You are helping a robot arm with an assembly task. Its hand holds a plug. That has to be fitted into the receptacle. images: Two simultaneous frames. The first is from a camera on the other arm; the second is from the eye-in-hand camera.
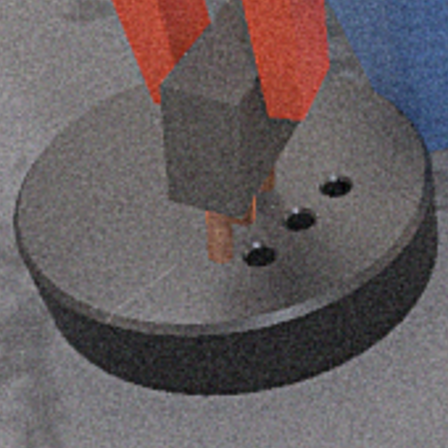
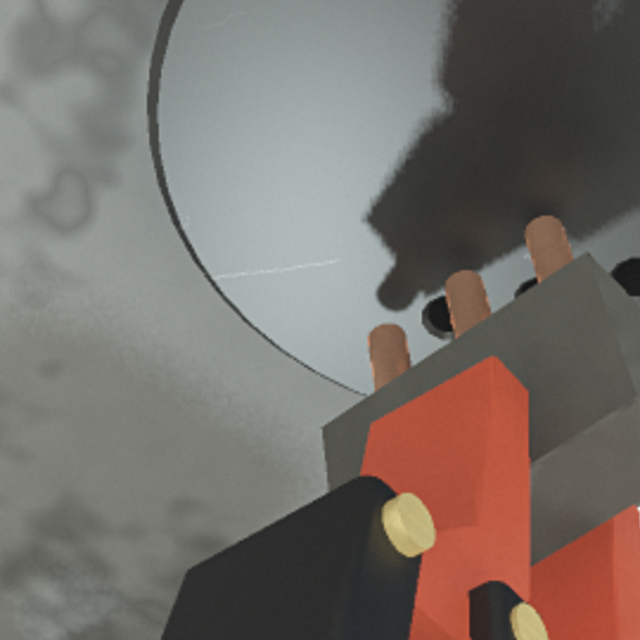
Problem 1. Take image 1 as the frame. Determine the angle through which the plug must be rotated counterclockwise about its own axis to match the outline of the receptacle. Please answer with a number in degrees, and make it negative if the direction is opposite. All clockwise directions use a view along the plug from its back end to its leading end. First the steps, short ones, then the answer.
Across its leading end, its midline runs from (232, 215) to (253, 221)
Matched to the receptacle, that would run from (234, 213) to (251, 223)
So it's rolled about 22° counterclockwise
Answer: -22

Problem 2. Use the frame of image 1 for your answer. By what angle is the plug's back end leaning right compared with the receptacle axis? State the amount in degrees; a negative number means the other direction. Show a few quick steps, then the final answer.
Leading end at (242, 218)
30 mm back along its center line: (240, 80)
If it were straight, that would be at (205, 85)
The difference has a component of 34.9 px right
At about 5.85 px/mm, that's 34.9 / 5.85 = 6.0 mm
Its back end leans asin(6.0 / 30) = 12° that way, so its leading end points left
Answer: 12

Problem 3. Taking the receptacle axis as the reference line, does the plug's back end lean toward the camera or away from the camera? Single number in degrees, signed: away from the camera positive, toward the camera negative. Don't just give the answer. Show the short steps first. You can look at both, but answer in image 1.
If it were straight, the plug would be seen about 51° from end-on
It's seen about 52° from end-on
Its back end leans 52 - 51 = 1° away from the camera, so its leading end points toward the camera
Answer: 1

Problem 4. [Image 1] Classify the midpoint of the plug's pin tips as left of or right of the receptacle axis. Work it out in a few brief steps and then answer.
Leading end at (242, 218), receptacle at (299, 219)
Gap along the axis ≈ 3.2 mm
Pushed straight in, it lands at (246, 230)
Its miss has a component of 54.2 px left
Scale that way ≈ 5.09 px/mm
Offset = 54.2 / 5.09 = 10.6 mm
Answer: left

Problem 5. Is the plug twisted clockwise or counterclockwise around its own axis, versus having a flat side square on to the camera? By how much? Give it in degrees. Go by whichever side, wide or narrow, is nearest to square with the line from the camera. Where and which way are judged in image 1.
clockwise, 20°

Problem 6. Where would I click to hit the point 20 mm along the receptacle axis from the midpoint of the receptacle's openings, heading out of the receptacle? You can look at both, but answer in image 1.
(280, 136)

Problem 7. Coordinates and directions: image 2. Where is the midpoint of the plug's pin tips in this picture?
(464, 285)

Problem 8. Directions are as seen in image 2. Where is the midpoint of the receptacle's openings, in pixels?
(542, 299)

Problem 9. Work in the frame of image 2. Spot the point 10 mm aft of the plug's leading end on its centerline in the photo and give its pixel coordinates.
(477, 341)

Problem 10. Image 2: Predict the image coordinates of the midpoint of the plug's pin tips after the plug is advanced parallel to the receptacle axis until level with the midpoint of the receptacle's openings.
(464, 269)

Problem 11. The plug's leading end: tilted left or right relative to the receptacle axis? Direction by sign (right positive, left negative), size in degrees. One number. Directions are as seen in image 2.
-11

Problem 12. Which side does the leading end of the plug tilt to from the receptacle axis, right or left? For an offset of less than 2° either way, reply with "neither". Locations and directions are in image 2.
left
